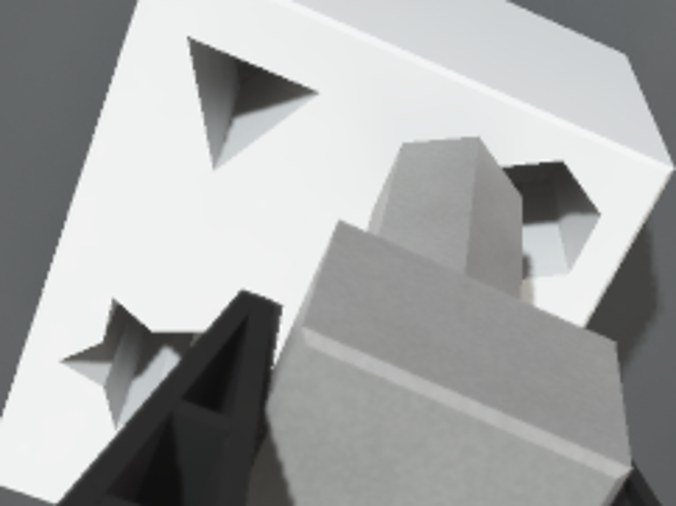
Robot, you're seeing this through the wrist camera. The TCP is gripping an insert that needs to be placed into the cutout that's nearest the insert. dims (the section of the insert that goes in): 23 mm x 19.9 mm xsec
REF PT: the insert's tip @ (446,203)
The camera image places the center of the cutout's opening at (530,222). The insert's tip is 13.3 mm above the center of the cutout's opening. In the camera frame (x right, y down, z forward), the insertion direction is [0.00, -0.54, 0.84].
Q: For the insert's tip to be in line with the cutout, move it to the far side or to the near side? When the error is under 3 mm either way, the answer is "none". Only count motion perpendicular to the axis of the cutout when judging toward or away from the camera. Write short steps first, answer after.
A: Tip at (446,203), cutout at (530,222)
Gap along the axis ≈ 13.3 mm
Pushed straight in, it lands at (444,171)
Its miss has a component of 62.4 px to the near side
Scale that way ≈ 5.77 px/mm
Offset = 62.4 / 5.77 = 10.8 mm
So: Far side
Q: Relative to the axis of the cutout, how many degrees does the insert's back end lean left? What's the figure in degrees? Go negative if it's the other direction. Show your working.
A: Tip at (446,203)
50 mm back along its center line: (426,338)
If it were straight, that would be at (456,362)
The difference has a component of 25.6 px left
At about 8.16 px/mm, that's 25.6 / 8.16 = 3.1 mm
Its back end leans asin(3.1 / 50) = 4° that way, so its tip points right
So: 4
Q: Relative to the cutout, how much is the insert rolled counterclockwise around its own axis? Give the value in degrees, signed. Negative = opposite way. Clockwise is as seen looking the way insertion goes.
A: 0
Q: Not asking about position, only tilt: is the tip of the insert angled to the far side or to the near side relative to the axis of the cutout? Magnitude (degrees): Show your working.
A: If it were straight, the insert would be seen about 23° from end-on
It's seen about 19° from end-on
Its back end leans 23 - 19 = 4° to the near side, so its tip points to the far side
So: 4 deg to the far side
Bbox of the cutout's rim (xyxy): [463, 161, 597, 280]
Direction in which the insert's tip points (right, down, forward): [0.07, -0.49, 0.87]
